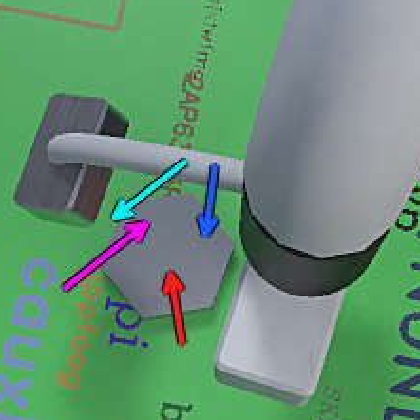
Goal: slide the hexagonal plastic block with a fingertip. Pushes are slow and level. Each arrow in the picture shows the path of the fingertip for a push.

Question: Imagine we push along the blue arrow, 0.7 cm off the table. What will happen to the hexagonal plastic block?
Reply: It slides, and turns clockwise by about 15° (seen from above).
